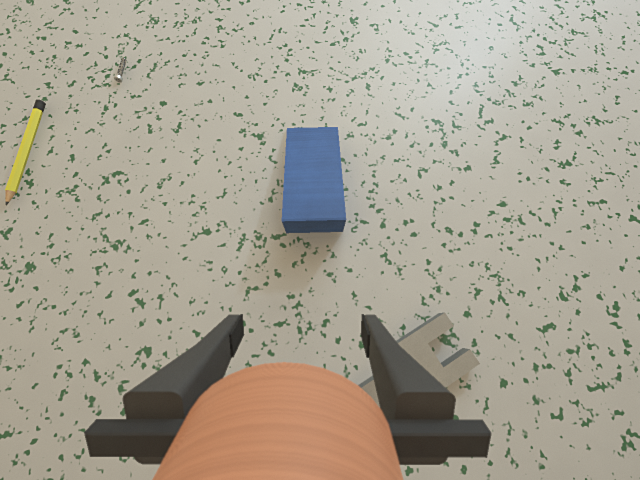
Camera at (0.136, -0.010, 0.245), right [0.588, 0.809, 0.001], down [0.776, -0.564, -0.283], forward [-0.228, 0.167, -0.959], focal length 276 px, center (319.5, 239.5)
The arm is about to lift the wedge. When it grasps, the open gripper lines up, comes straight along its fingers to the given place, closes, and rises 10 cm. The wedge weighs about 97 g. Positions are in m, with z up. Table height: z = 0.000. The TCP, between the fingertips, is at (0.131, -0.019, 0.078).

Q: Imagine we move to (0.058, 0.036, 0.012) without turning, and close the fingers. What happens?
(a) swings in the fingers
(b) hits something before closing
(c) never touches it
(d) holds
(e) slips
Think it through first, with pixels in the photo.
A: Open fingertips: (272, 217) and (347, 217)
Their height above the table: 0.012 m
Way in: clear.
The fingers overlap it by 0.023 m from their tips.
Width at the pads: 0.052 m
Once gripped, the pads press on it head-on.
Weight: about 97 g
Center of mass: (313, 187)
The pads can hold that.
Answer: d

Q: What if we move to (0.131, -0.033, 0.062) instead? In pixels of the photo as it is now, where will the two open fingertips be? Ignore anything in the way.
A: (231, 337) and (340, 337)

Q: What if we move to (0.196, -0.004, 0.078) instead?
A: (331, 408) and (458, 408)

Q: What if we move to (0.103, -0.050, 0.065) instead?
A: (183, 316) and (291, 316)

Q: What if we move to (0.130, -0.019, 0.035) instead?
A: (258, 322) and (351, 322)
